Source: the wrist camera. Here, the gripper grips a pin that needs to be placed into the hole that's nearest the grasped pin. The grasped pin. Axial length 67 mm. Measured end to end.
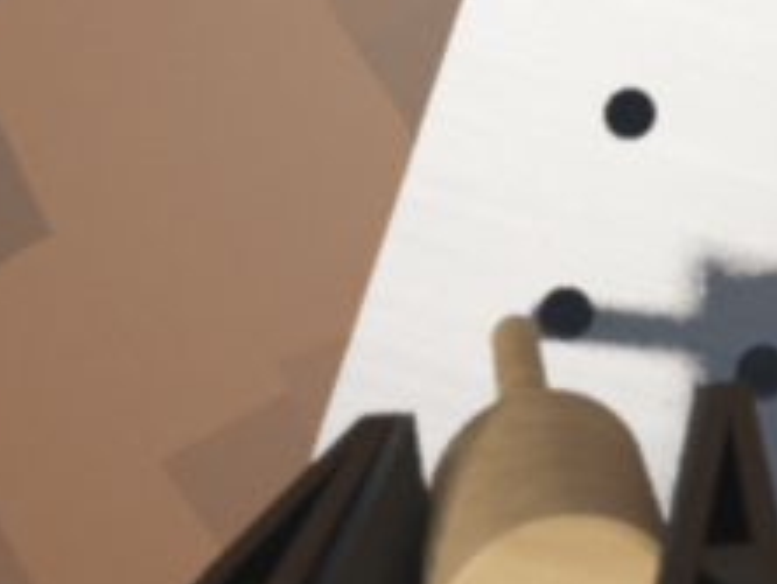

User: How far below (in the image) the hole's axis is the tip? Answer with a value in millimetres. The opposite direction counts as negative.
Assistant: 0
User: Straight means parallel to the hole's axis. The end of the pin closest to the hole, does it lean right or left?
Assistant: It leans left.
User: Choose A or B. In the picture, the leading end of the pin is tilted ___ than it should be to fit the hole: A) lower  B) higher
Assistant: B
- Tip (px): (514, 336)
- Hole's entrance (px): (565, 313)
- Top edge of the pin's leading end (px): (514, 312)
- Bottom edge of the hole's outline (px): (565, 342)
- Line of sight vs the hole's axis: 16.3°
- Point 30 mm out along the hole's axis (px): (484, 398)
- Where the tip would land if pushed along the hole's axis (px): (532, 318)
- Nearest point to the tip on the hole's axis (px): (549, 330)
